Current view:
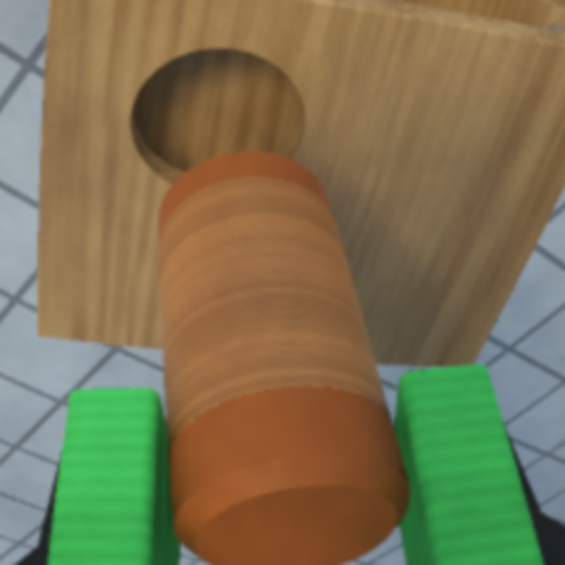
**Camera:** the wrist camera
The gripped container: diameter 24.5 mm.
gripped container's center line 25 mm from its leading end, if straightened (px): (253, 344)
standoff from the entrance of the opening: 1.31 cm

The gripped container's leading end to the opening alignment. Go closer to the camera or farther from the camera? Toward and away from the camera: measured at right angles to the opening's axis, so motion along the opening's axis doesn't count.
closer

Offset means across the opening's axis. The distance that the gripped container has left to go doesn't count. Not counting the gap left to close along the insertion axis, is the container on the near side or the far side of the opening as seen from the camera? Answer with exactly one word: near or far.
far
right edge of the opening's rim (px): (306, 121)
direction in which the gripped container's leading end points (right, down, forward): [-0.17, -0.57, 0.81]
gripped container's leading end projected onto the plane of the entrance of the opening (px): (239, 158)
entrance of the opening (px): (218, 125)

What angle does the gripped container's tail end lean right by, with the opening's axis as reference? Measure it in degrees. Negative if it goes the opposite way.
3.0

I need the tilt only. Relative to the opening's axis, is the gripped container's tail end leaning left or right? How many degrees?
3.0° right
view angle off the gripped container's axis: 40.7°
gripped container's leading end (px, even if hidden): (243, 212)

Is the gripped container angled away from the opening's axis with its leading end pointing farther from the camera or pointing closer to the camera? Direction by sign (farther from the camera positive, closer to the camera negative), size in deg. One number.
-0.7
